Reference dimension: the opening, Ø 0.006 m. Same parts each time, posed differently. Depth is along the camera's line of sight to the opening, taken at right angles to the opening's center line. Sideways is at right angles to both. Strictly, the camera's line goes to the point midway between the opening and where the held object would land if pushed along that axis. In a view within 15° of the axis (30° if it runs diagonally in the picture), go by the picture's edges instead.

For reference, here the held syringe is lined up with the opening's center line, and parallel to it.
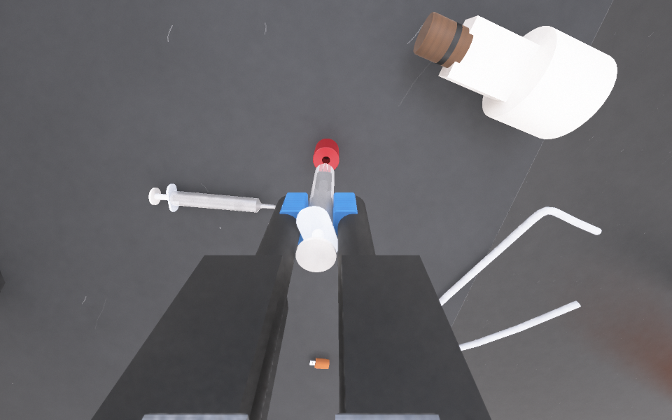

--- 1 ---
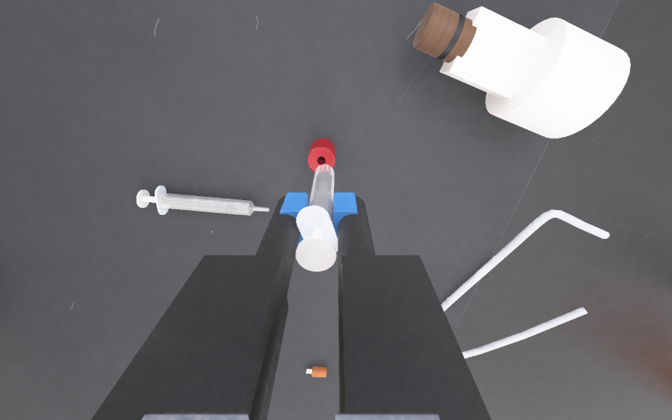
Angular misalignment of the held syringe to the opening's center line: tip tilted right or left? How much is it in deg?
0°

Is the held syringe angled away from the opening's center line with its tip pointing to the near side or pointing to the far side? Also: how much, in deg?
0°

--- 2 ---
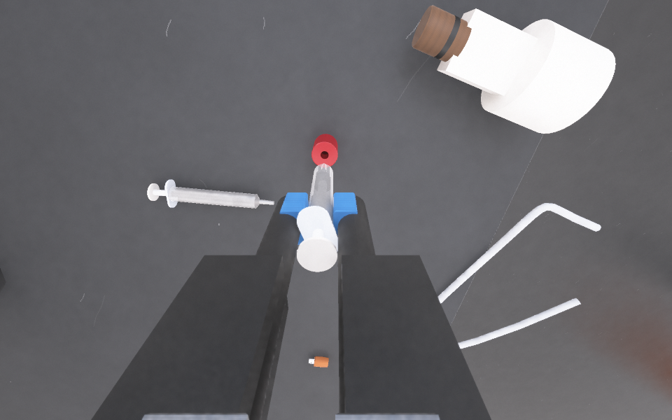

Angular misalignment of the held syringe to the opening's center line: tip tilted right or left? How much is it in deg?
Left, 1°

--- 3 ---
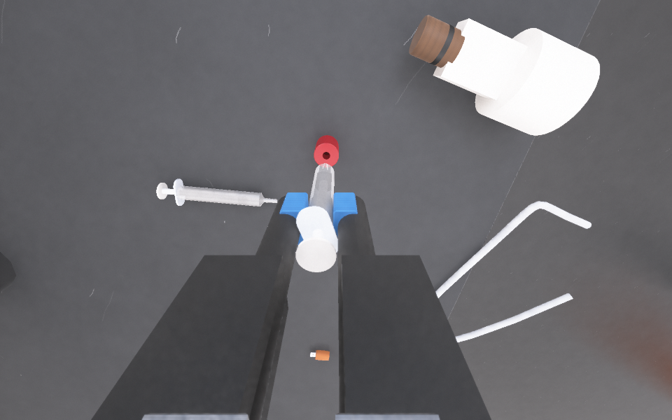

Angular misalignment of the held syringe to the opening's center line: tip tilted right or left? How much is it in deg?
0°

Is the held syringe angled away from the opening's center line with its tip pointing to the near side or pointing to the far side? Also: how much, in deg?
0°

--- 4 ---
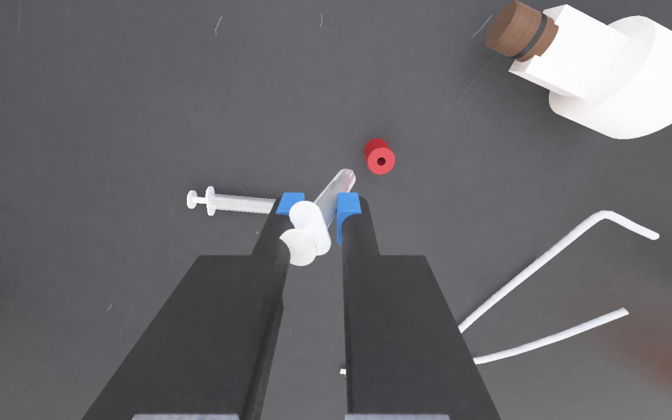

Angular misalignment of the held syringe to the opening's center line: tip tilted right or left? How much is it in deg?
Right, 12°

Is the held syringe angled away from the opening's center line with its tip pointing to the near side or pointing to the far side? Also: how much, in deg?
Far side, 8°

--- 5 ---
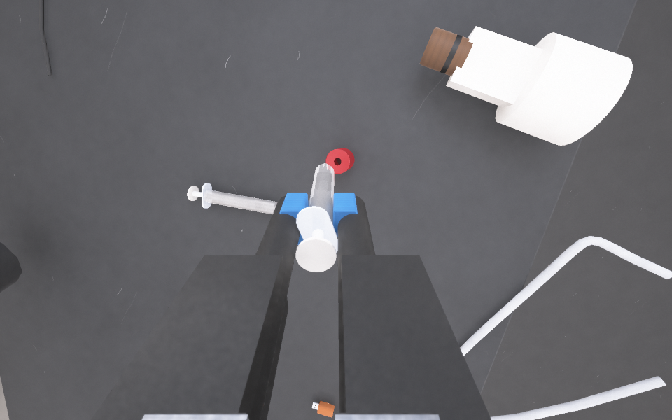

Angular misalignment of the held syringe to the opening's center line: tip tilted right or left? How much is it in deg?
Left, 11°

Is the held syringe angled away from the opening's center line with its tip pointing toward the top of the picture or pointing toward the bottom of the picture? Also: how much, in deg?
Up, 14°

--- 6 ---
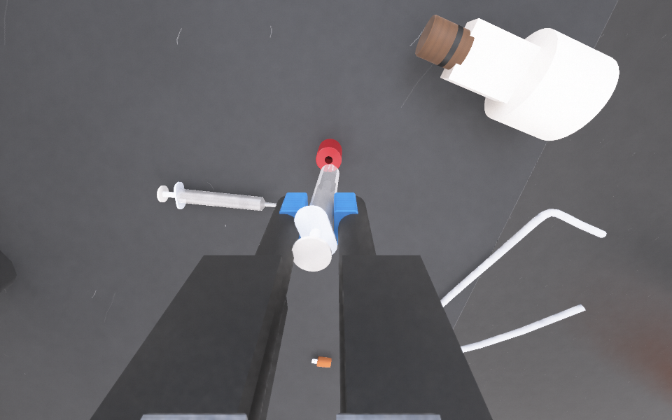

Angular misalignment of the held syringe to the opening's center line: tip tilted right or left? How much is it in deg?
Right, 2°

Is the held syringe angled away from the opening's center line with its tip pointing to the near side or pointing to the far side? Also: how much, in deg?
0°

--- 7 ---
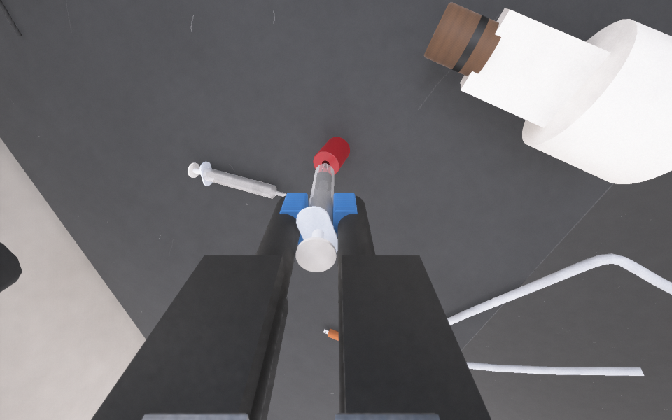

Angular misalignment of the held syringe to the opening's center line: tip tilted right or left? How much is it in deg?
Left, 10°

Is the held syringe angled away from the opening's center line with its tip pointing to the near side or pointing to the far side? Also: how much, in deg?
Far side, 19°
